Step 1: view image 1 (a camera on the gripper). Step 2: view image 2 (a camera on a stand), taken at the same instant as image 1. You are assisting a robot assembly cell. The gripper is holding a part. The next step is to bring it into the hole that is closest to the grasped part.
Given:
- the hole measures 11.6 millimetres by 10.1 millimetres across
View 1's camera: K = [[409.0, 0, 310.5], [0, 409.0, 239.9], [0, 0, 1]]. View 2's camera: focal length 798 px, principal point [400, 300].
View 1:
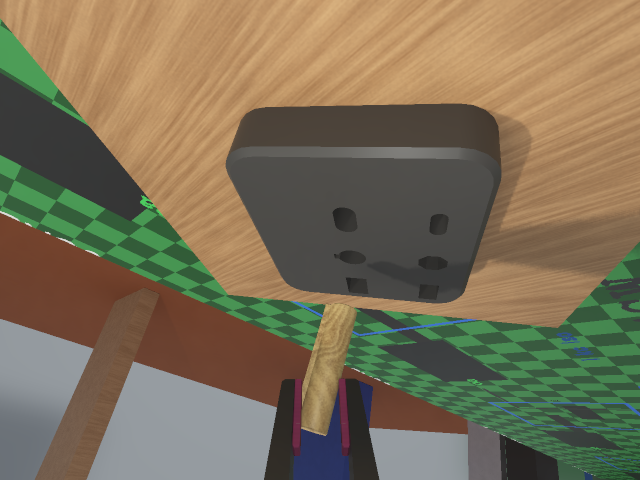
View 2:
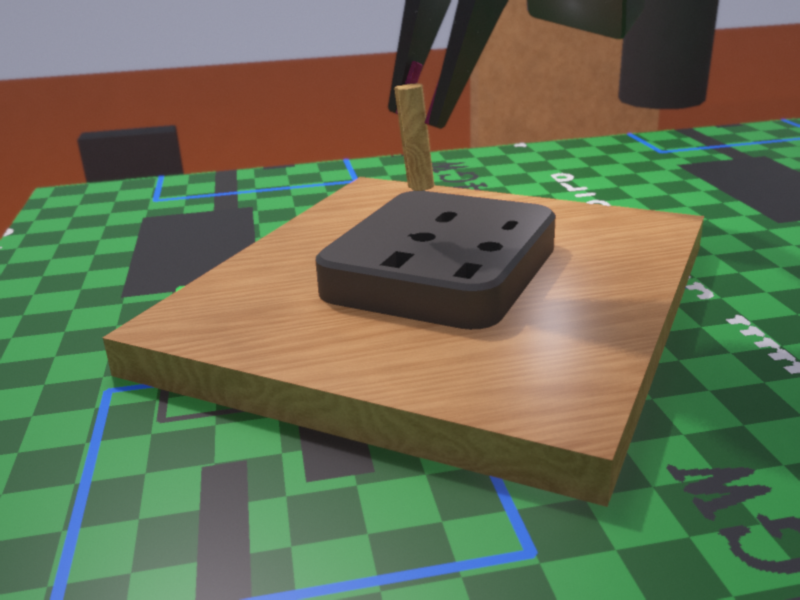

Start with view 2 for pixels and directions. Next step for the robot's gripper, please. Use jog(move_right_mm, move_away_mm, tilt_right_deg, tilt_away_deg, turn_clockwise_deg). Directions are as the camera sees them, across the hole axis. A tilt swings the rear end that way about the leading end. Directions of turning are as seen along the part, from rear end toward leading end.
jog(-0.3, -0.9, 6, -3, -7)
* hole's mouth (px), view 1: [352, 257]
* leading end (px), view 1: [343, 308]
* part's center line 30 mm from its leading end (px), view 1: [319, 399]
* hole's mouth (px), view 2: [423, 237]
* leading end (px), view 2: [422, 187]
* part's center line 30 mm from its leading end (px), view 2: [412, 110]
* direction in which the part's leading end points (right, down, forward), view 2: [0.13, 0.91, 0.40]
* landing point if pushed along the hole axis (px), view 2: [424, 236]
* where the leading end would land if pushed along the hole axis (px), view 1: [351, 256]

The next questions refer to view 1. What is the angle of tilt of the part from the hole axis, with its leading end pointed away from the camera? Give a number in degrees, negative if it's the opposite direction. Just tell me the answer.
-1
